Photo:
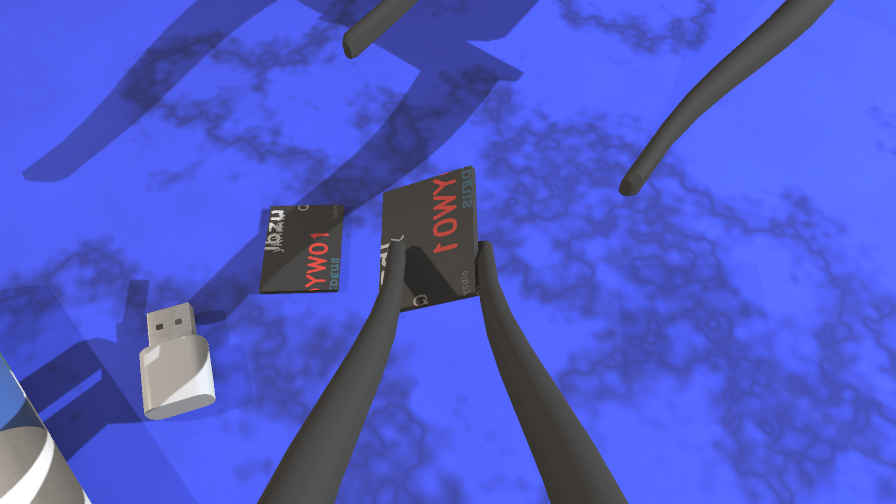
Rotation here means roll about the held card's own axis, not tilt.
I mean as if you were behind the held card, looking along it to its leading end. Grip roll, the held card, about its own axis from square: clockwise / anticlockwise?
Anticlockwise
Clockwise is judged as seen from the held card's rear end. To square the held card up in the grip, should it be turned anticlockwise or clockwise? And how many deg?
Clockwise, 28°
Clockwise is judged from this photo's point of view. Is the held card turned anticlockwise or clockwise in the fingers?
Anticlockwise
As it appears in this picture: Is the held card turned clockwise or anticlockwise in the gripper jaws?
Anticlockwise
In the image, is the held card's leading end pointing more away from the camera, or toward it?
Away
